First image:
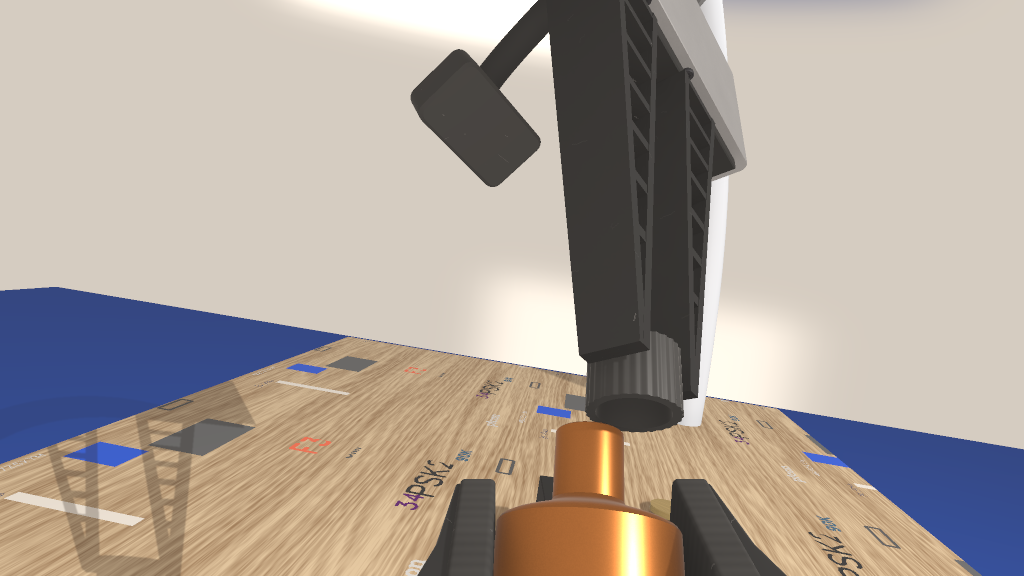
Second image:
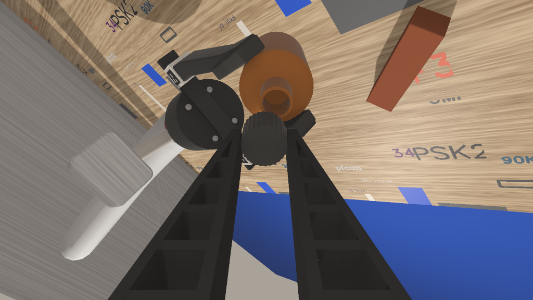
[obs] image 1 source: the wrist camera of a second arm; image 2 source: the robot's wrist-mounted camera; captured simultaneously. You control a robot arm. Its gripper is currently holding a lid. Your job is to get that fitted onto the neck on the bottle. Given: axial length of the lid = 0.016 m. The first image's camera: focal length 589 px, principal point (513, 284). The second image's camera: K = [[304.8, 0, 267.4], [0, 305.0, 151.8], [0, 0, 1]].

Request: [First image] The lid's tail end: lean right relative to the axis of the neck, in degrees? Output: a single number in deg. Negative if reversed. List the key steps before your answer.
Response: Leading end at (633, 414)
10 mm back along its center line: (633, 374)
If it were straight, that would be at (632, 374)
The difference has a component of 0.8 px right
At about 4.29 px/mm, that's 0.8 / 4.29 = 0.2 mm
Its tail end leans asin(0.2 / 10) = 1° that way, so its leading end points left
So: 1
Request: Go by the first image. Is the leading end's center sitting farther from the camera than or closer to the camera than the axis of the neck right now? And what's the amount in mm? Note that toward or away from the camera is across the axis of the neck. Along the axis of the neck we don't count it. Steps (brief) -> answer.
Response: The first image: leading end at (633, 414), neck at (589, 433)
The second image: leading end at (264, 131), neck at (276, 103)
Let g be the gap along the axis, d the offset away from the first image's camera, and s the offset to the right in the first image
s ≈ 10.3 mm
In the first image it looks 4.8 mm out along the axis: 0.94 g - 0.35 d + 0.01 s = 4.8
In the second image it looks -6.2 mm across the axis (right is positive): 0.88 d + 0.47 s = -6.2
Solving: g = 0.3 mm, d = -12.5 mm
So: closer, 12.5 mm
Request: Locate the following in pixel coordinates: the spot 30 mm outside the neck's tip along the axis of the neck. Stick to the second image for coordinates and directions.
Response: (276, 130)
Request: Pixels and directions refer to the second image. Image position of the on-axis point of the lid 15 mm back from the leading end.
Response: (264, 145)
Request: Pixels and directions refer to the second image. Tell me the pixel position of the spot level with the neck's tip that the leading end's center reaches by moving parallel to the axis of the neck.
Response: (264, 130)
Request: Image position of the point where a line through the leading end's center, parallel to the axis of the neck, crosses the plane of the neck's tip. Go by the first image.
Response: (633, 415)
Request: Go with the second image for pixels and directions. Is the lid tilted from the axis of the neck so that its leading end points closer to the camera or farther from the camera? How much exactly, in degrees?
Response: 0 degrees
